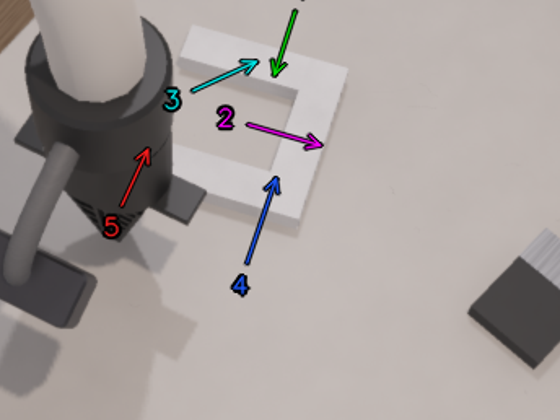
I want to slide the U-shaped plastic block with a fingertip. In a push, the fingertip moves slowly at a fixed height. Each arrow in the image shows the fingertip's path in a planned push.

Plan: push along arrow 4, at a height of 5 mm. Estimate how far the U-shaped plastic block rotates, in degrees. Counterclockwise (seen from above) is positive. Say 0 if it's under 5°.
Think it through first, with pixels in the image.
The push goes from (246, 263) to (276, 178).
In the image, it goes mostly up.
The center of mass is at (257, 128).
The push's line passes right of the center of mass.
Pushing up, right of the center of mass, turns it counterclockwise.
Answer: 7
